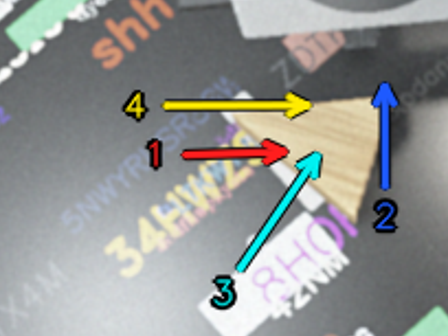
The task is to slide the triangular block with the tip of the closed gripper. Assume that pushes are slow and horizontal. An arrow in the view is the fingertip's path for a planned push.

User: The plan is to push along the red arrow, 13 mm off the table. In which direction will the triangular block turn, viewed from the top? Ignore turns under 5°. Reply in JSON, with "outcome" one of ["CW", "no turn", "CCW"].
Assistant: {"outcome": "CW"}
